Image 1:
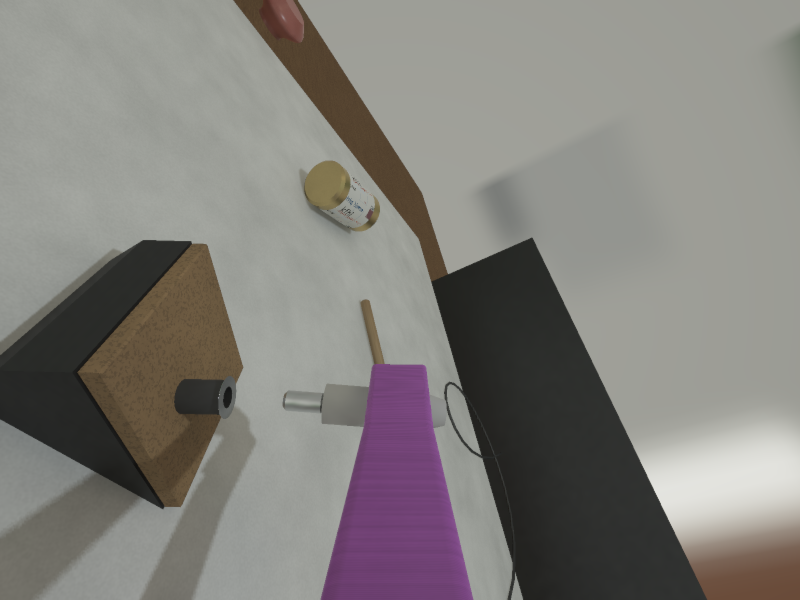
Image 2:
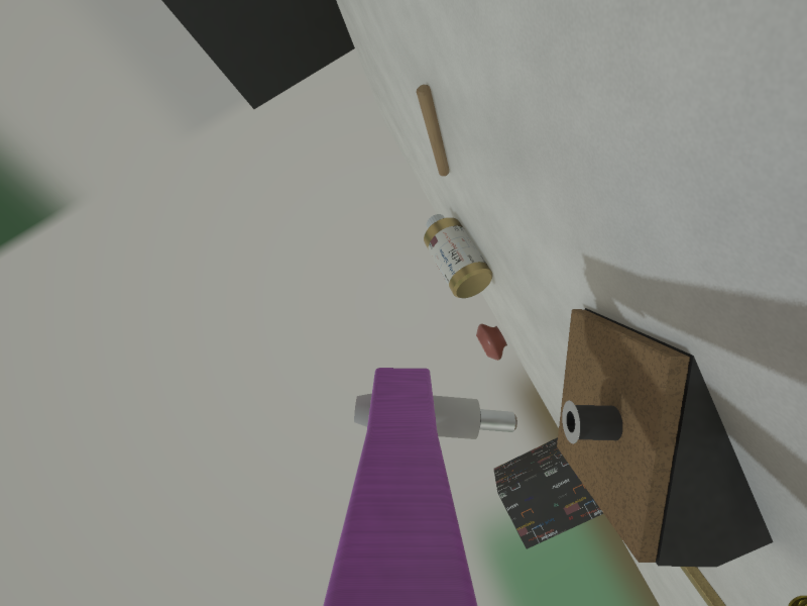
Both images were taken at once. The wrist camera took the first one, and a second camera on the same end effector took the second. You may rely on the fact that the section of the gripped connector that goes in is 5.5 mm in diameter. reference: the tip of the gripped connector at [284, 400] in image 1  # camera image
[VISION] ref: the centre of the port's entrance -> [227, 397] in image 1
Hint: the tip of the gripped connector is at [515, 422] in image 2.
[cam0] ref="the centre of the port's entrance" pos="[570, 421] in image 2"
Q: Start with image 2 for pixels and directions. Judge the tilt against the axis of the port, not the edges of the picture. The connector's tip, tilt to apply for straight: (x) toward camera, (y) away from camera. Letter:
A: x
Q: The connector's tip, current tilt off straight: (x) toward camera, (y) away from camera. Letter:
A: y
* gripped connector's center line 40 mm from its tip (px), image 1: [429, 411]
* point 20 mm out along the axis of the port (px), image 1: [300, 399]
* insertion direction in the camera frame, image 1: [-1.00, -0.03, -0.01]
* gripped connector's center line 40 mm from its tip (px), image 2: [370, 410]
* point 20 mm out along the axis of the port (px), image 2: [499, 420]
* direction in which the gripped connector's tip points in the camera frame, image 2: [1.00, 0.09, 0.03]
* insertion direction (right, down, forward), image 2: [1.00, 0.03, 0.01]
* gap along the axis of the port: 16 mm
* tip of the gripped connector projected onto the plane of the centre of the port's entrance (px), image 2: [571, 423]
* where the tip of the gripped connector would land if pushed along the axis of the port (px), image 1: [226, 398]
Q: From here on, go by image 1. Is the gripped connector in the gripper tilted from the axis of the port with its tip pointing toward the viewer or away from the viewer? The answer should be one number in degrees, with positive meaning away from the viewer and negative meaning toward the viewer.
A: -3
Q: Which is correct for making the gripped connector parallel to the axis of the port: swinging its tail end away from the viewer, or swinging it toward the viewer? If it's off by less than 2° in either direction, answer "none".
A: toward
